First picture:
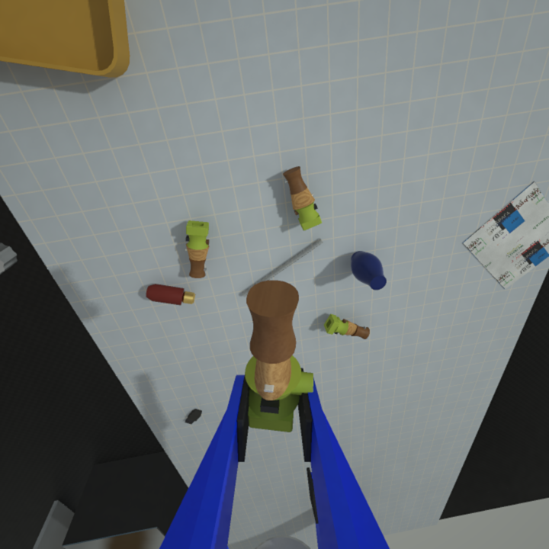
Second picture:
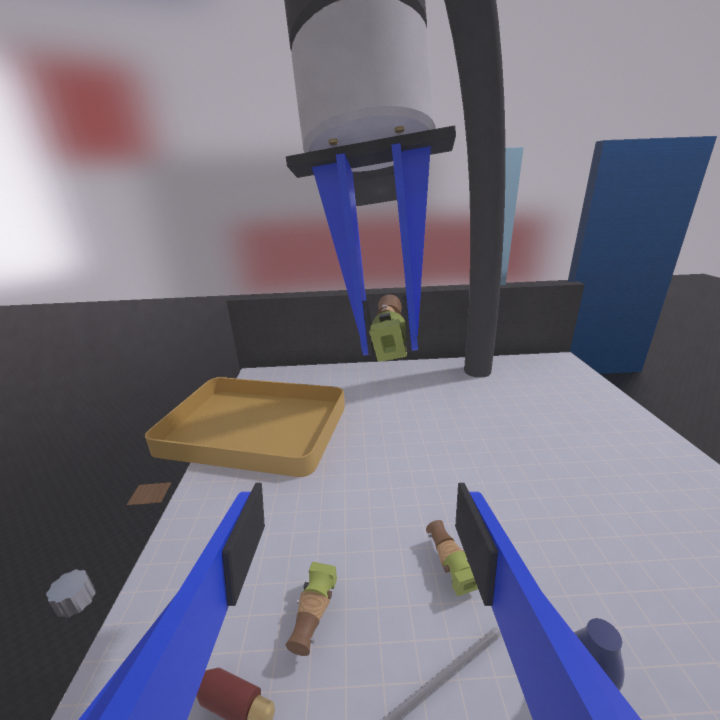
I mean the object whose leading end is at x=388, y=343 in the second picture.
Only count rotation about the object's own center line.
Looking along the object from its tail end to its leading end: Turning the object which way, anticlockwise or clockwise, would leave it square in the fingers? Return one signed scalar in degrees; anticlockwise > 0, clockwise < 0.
6.7
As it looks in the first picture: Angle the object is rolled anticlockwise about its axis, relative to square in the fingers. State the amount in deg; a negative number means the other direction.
-6.7
